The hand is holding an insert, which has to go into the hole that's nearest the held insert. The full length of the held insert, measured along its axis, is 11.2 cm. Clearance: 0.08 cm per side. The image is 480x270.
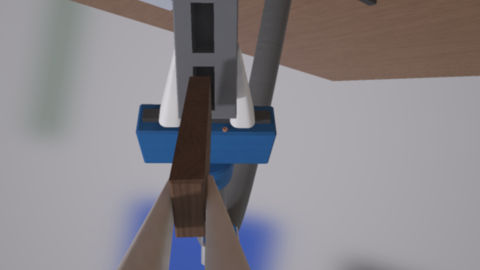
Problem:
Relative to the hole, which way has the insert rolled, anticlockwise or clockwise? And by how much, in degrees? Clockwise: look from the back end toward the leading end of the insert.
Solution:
anticlockwise, 1°

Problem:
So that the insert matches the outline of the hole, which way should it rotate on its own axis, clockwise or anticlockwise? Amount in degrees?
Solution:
clockwise, 1°

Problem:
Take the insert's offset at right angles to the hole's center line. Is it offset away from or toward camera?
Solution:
Away

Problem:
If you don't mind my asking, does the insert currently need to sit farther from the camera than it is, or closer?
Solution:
closer

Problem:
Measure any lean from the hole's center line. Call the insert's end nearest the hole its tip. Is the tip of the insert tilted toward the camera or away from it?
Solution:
toward
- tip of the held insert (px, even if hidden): (201, 97)
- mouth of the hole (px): (204, 89)
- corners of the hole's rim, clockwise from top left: (192, 66), (214, 66), (214, 110), (194, 110)
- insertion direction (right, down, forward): [-0.05, -0.38, 0.92]
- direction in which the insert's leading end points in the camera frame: [-0.04, -0.50, 0.86]
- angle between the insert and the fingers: 4°
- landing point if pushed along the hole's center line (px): (201, 92)
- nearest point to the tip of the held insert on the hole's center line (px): (203, 93)
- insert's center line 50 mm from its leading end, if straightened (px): (197, 122)
